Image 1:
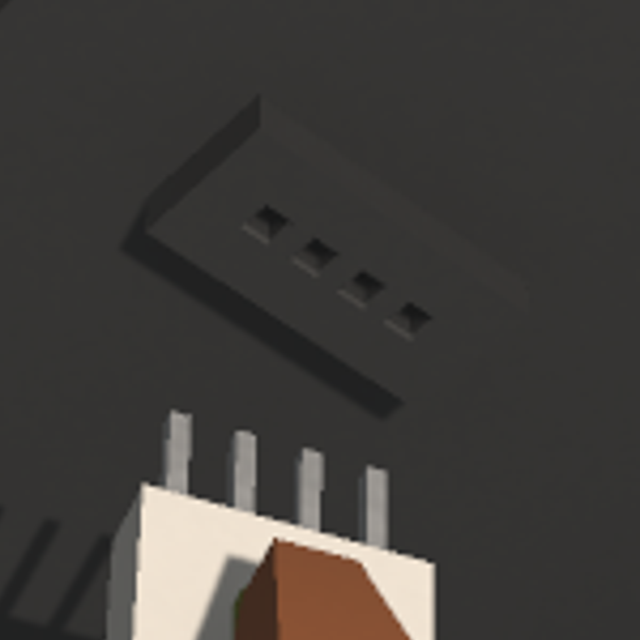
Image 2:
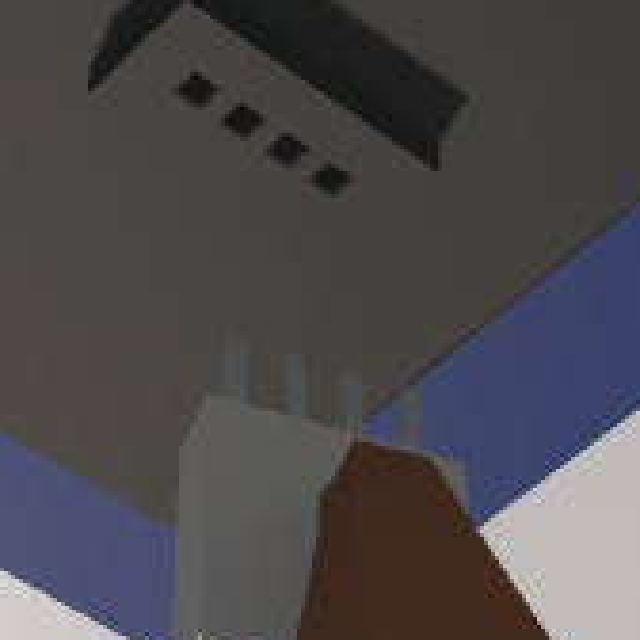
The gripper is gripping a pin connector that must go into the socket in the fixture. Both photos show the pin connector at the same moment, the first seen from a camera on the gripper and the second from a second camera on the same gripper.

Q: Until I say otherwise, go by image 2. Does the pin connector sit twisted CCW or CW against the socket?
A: It sits twisted 20° CCW.

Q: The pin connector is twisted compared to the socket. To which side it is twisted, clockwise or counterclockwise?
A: Counterclockwise

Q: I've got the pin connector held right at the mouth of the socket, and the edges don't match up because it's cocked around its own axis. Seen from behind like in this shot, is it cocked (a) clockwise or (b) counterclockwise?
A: b

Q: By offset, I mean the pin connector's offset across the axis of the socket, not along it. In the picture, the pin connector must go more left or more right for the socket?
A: More left

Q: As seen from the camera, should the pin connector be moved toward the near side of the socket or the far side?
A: near

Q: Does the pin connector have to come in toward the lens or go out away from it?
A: in

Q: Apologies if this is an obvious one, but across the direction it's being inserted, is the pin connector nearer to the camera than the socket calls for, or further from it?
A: further
